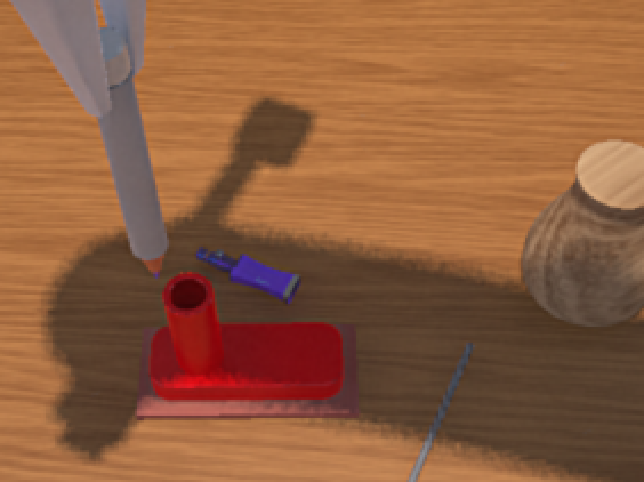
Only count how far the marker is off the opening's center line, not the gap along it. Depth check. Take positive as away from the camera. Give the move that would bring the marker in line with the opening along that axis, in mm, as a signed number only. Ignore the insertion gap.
-2.6
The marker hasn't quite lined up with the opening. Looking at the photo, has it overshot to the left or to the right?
It has overshot to the left.
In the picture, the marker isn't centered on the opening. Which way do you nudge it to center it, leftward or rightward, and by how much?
Rightward, 10.7 mm
